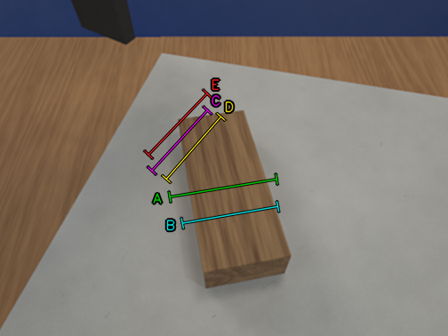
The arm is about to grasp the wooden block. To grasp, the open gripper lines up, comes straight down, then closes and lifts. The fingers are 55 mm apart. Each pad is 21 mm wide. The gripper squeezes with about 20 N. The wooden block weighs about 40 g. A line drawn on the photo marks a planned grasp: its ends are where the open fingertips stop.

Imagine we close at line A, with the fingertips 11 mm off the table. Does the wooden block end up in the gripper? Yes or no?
Yes
